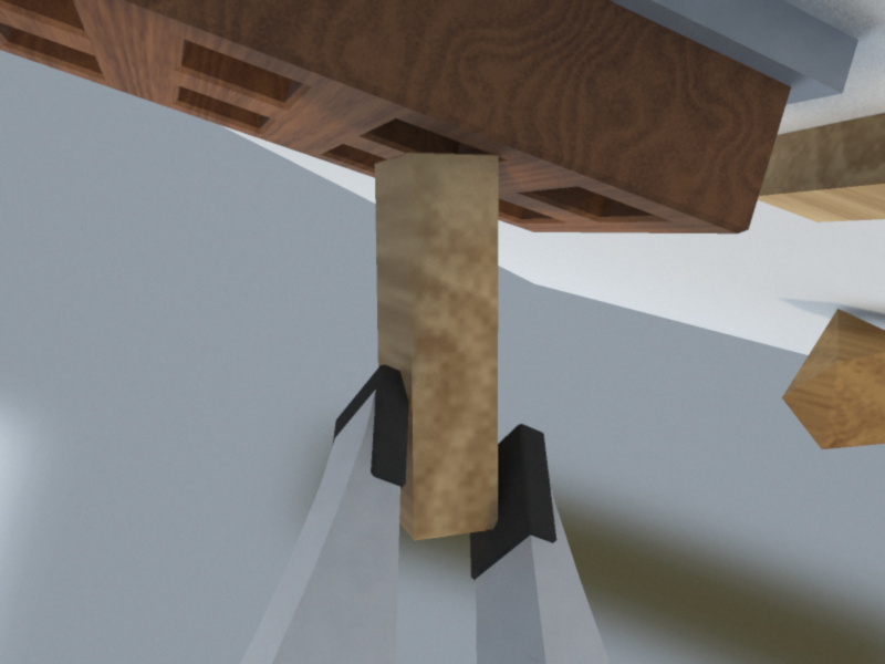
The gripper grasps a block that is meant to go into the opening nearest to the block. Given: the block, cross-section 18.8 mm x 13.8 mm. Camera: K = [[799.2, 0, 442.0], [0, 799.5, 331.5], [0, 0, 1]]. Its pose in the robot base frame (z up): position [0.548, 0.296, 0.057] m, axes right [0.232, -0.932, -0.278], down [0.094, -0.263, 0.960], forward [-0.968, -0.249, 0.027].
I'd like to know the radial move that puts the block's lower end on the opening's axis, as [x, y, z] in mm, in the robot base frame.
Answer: [-4.0, 0.5, 0.0]
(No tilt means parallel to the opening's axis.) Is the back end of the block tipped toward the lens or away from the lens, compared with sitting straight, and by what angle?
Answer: Away from the lens, 5°
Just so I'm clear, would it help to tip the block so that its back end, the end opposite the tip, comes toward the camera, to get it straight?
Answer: Yes
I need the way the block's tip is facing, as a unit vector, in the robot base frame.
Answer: [0.03, 0.30, -0.95]
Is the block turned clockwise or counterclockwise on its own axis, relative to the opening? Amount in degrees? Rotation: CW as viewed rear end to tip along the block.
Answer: 1° clockwise
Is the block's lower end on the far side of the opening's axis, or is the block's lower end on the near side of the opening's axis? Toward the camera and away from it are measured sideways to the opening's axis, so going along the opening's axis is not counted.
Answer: near side
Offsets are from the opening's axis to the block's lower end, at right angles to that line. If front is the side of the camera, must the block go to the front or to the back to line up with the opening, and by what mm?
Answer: To the back, 3.8 mm.
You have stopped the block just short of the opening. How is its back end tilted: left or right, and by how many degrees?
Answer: Right, 17°
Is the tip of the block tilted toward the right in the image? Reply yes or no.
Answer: no
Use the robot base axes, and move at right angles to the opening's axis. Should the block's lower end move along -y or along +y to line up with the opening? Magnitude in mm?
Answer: 0.5 mm +y
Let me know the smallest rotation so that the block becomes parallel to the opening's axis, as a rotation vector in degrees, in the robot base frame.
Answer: [-17, 2, 0]
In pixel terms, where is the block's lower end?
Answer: [433, 159]
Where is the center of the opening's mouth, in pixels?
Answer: [428, 147]
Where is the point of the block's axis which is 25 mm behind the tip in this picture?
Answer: [434, 319]
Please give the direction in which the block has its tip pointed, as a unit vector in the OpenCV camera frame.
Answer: [-0.01, -0.99, -0.13]
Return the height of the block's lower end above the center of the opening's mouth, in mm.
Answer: 2.2
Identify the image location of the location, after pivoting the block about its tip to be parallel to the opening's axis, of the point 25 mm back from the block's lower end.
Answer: [388, 313]
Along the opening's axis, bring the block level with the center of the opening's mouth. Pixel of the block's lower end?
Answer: [437, 145]
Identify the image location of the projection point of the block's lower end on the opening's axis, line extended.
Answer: [425, 160]
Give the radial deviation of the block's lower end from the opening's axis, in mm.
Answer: 4.0
